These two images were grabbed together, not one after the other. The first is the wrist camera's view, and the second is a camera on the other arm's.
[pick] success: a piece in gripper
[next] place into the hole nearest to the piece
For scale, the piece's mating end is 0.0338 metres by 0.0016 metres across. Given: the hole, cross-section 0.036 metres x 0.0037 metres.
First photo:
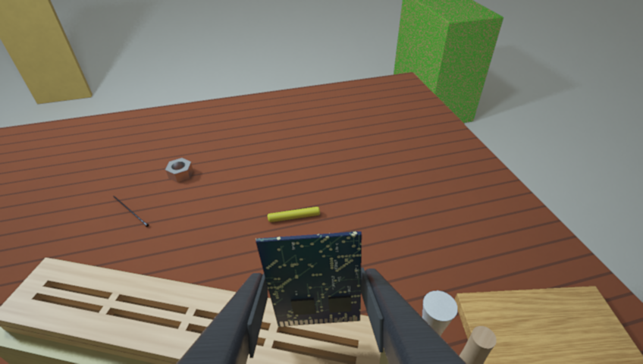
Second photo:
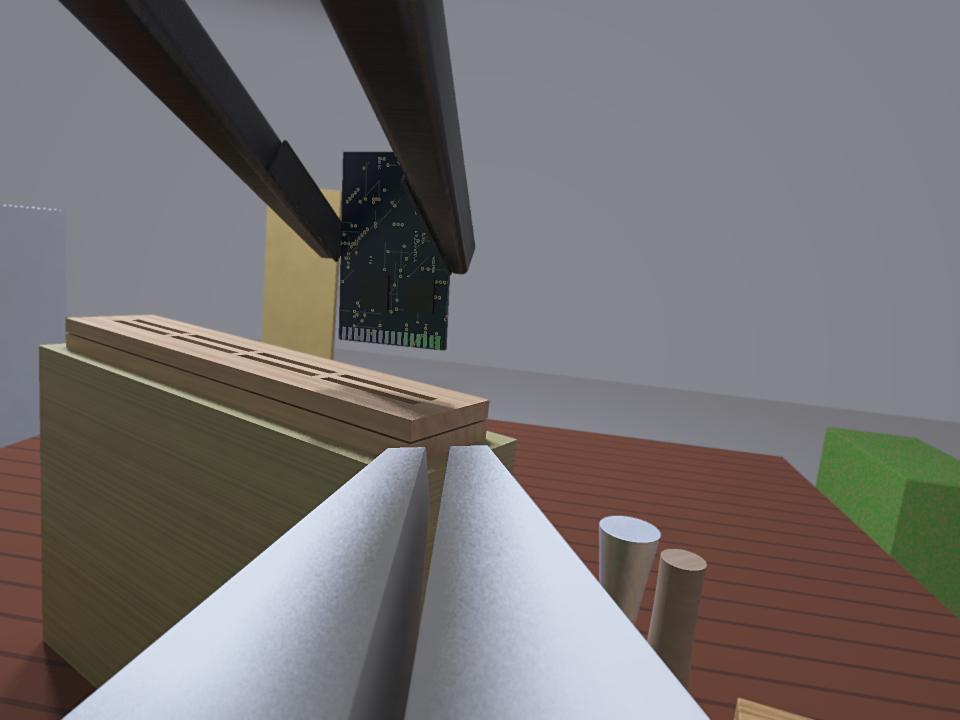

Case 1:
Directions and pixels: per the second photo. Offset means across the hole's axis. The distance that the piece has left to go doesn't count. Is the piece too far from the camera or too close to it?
Too close to the camera, by 1 mm.

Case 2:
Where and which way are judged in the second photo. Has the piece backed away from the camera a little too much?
No

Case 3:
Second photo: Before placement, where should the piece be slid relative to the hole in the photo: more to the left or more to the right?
It should be slid more to the left.

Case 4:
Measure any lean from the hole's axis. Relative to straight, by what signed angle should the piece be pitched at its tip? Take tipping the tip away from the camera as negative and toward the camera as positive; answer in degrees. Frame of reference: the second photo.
-2°

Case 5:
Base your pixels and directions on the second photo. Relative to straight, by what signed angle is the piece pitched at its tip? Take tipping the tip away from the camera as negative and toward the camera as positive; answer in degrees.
+2°

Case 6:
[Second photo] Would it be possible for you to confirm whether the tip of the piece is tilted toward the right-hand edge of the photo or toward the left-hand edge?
It is tilted toward the right-hand edge.
